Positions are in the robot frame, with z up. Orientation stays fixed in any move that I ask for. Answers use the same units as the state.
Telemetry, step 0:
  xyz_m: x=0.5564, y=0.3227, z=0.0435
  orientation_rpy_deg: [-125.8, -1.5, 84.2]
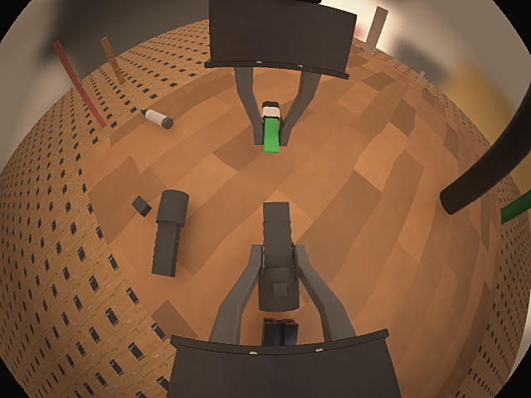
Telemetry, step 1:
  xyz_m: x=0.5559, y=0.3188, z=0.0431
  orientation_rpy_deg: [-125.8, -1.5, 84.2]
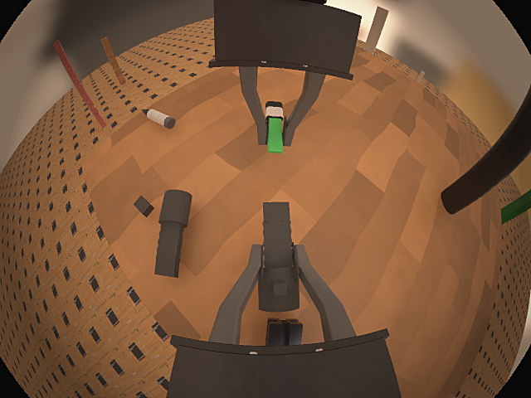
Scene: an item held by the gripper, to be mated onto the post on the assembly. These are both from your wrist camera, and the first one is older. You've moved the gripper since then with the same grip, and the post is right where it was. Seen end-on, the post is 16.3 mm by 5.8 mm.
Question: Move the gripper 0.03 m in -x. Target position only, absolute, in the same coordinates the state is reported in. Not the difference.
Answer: x=0.5259, y=0.3188, z=0.0431
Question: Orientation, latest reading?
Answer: [-125.8, -1.5, 84.2]
